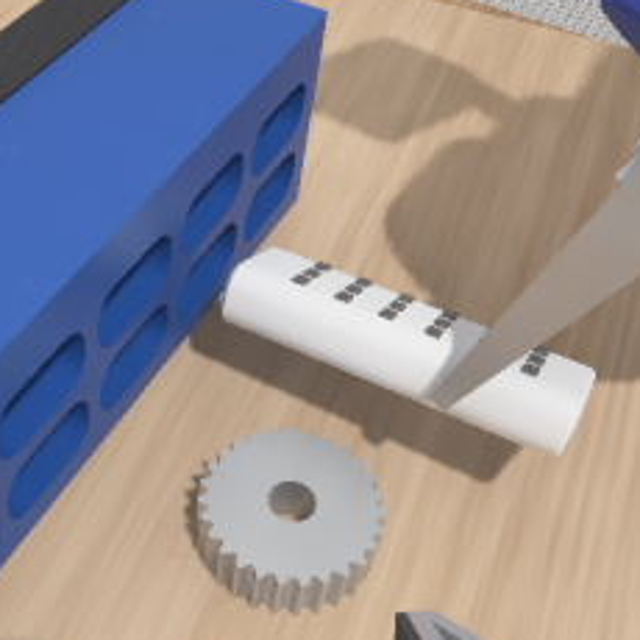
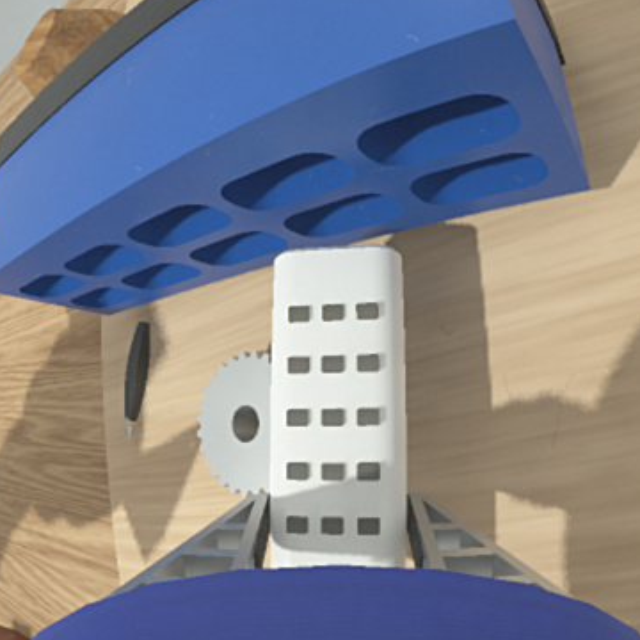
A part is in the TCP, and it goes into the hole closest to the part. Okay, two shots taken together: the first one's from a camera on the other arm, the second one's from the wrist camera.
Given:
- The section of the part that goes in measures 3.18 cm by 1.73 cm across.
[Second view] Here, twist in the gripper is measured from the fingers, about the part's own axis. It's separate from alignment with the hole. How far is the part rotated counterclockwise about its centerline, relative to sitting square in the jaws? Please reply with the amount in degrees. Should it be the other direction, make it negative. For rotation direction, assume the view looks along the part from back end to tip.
9

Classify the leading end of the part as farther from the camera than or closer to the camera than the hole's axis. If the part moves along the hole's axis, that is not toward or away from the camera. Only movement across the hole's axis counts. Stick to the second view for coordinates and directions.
Closer

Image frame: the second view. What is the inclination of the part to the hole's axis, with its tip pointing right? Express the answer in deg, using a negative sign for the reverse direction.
2

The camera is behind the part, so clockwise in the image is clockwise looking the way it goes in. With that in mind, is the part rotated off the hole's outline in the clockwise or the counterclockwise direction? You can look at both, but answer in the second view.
It's rotated off in the clockwise direction.

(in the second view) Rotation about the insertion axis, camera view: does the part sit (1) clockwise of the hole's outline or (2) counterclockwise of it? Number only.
1

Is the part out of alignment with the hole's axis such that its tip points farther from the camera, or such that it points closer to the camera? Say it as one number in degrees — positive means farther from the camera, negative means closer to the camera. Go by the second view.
1
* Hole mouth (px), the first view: (208, 270)
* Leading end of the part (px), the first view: (246, 281)
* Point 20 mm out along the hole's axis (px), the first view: (272, 297)
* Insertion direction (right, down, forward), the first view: [-0.86, -0.41, 0.31]
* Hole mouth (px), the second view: (342, 217)
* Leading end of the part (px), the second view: (338, 257)
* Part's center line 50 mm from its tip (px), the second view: (338, 458)
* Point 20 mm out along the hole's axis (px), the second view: (345, 289)
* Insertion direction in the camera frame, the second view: [-0.03, -0.99, 0.14]
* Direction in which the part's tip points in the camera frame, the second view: [0.00, -0.99, 0.16]
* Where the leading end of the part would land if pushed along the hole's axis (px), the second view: (337, 214)
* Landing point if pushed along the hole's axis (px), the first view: (208, 265)

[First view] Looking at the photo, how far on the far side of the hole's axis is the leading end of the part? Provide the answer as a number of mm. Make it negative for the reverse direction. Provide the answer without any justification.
-1.8
